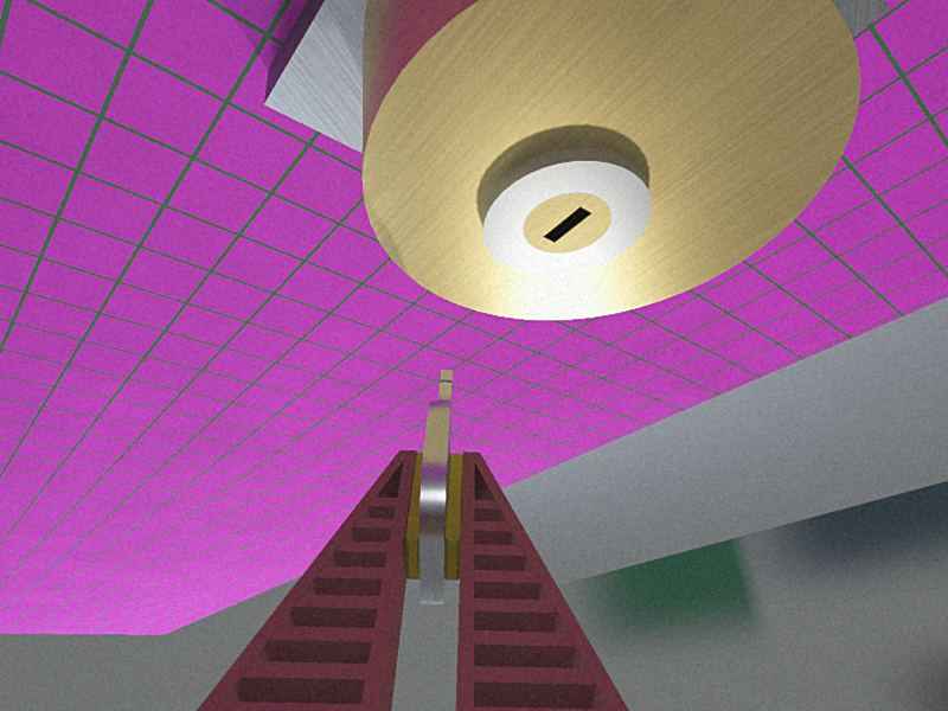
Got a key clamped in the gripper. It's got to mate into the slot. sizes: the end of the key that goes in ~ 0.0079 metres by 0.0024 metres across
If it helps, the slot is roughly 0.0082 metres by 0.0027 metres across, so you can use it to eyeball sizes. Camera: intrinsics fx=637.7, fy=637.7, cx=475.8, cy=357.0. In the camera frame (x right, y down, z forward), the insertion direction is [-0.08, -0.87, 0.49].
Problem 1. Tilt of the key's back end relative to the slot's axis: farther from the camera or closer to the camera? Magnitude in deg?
32° closer
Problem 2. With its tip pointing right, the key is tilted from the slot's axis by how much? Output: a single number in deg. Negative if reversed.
1
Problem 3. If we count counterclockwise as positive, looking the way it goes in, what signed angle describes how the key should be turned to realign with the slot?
-35°
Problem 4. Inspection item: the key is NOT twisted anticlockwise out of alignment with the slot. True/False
False
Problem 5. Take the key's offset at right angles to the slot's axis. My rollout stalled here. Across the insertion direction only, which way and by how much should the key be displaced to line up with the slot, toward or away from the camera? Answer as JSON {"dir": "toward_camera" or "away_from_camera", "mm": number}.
{"dir": "toward_camera", "mm": 40.4}
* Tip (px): (447, 374)
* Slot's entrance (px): (567, 225)
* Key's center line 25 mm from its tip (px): (441, 445)
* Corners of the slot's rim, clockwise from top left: (542, 236), (580, 206), (592, 213), (554, 242)
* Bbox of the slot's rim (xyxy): [542, 206, 592, 242]
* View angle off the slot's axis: 50°
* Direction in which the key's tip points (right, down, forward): [0.00, -0.48, 0.88]
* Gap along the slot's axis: 2.0 mm
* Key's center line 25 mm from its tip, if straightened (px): (455, 489)
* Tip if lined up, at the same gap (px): (569, 234)
